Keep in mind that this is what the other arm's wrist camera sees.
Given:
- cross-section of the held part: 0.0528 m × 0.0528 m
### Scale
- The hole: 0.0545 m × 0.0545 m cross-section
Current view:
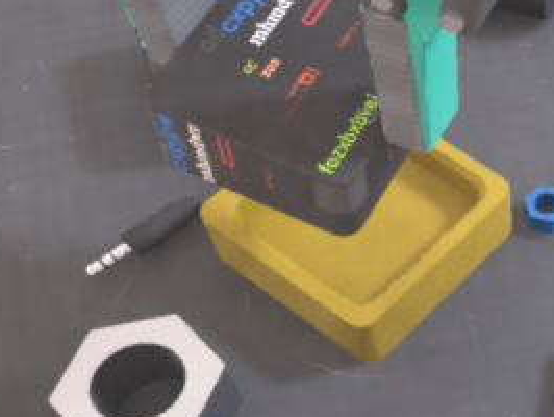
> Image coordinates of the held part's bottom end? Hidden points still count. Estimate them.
(307, 126)

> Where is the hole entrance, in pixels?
(357, 198)

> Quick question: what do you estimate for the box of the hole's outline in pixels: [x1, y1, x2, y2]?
[223, 102, 488, 307]

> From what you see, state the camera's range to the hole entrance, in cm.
33.5 cm

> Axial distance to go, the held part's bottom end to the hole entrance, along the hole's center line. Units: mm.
42.8 mm

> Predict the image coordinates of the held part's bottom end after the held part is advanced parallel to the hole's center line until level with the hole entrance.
(336, 228)

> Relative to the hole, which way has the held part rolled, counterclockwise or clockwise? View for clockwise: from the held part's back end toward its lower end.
Counterclockwise

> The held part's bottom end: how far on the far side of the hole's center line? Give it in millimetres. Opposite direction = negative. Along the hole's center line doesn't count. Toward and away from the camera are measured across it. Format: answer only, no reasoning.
-8.9

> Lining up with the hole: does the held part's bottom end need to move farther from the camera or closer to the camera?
Farther

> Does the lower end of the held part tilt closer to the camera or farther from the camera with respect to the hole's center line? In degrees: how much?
Farther, 6°

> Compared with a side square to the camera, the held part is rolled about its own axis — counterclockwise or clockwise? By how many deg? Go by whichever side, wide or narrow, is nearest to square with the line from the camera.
Clockwise, 35°

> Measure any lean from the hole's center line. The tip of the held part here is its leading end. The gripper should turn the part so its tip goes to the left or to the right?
So the tip goes to the right.
